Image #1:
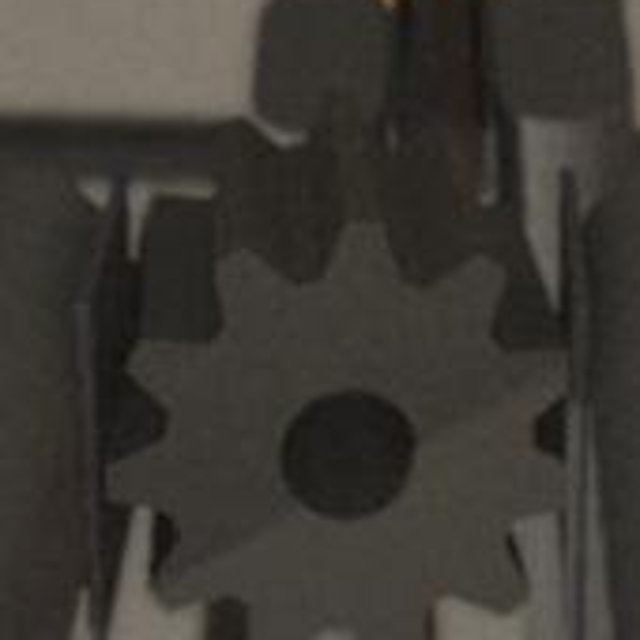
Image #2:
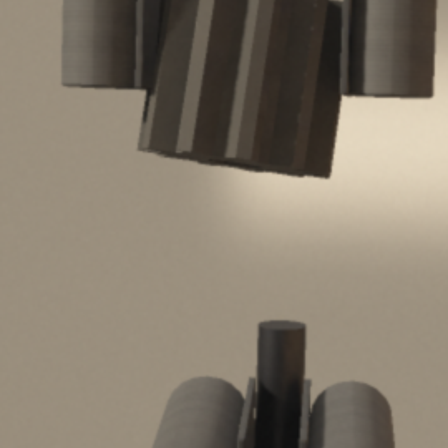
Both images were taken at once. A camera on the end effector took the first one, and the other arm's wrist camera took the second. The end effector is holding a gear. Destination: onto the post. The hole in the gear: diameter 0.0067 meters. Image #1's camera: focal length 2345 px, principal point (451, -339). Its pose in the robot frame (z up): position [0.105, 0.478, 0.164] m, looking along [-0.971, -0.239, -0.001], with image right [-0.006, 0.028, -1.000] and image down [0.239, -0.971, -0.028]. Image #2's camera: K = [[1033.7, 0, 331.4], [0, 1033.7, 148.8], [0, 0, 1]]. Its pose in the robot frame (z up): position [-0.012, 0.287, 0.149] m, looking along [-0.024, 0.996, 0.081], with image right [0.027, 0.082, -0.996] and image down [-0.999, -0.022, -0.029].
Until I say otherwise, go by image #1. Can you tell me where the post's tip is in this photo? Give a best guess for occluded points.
(440, 146)

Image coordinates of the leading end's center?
(328, 290)

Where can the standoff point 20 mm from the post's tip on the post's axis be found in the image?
(438, 301)

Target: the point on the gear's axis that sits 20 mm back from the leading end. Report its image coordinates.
(348, 449)

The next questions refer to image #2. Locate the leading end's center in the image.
(235, 164)

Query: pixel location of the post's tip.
(282, 324)

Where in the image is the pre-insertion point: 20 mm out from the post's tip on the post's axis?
(287, 159)

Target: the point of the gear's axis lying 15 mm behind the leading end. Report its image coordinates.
(253, 42)

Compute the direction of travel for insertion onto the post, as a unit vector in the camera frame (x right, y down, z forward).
[-0.03, 1.00, 0.02]

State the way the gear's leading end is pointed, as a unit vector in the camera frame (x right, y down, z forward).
[-0.14, 0.99, -0.09]

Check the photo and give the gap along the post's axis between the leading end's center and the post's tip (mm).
19.2 mm

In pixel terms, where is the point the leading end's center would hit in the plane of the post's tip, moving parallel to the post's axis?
(230, 322)

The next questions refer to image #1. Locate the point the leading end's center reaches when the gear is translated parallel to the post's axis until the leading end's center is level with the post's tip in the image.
(343, 144)

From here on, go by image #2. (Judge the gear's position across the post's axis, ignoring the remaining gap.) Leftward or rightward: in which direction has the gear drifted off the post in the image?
Leftward

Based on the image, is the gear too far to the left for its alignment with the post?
Yes

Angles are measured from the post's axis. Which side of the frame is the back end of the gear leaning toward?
Right

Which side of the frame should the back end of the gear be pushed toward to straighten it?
Left

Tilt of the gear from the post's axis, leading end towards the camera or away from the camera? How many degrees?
towards, 6°

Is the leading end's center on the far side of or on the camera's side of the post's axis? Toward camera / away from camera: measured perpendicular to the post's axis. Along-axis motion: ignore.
far side

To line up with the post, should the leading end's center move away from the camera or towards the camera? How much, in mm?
towards, 1.0 mm

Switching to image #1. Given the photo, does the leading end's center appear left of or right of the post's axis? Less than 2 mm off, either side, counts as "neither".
left

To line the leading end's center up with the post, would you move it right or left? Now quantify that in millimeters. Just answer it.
right, 6.3 mm
